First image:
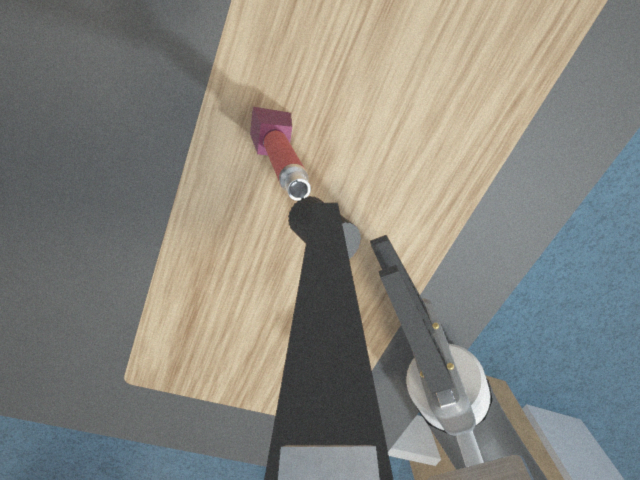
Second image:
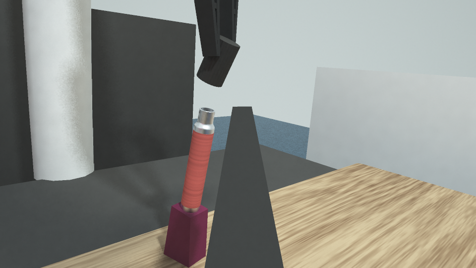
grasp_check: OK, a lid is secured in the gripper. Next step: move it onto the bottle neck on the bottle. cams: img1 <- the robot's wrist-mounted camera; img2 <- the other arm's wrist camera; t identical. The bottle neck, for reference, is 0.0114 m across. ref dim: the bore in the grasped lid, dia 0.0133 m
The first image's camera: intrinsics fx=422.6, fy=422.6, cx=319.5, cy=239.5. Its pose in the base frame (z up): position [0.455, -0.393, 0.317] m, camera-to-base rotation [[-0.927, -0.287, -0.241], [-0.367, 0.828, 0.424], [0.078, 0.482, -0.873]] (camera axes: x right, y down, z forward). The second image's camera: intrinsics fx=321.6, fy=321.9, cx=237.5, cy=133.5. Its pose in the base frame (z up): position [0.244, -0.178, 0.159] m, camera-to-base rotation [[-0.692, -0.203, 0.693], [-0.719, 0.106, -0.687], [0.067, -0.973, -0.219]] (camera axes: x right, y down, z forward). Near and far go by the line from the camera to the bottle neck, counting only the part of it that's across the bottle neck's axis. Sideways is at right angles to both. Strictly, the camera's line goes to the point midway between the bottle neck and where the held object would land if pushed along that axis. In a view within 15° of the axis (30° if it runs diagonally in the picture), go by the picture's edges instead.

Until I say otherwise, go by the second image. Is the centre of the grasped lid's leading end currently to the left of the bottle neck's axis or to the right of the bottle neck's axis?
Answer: Left
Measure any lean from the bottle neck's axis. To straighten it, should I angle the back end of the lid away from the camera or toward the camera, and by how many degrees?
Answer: Away from the camera, 7 degrees
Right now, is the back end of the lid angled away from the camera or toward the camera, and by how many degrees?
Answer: Toward the camera, 7 degrees
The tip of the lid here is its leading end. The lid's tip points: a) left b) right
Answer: a
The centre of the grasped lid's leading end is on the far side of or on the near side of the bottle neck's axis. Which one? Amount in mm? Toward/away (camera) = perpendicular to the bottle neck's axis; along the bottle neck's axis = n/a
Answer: 2.6 mm to the near side
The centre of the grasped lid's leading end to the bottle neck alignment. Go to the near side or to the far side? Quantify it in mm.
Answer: 2.6 mm to the far side
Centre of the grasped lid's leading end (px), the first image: [306, 215]
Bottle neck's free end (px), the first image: [299, 189]
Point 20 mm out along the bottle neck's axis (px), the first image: [307, 207]
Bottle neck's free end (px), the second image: [207, 109]
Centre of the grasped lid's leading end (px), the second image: [209, 80]
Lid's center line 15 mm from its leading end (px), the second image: [218, 60]
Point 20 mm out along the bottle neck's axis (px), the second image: [212, 82]
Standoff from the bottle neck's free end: 21.3 mm
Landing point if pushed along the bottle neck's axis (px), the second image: [204, 109]
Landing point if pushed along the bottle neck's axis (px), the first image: [297, 196]
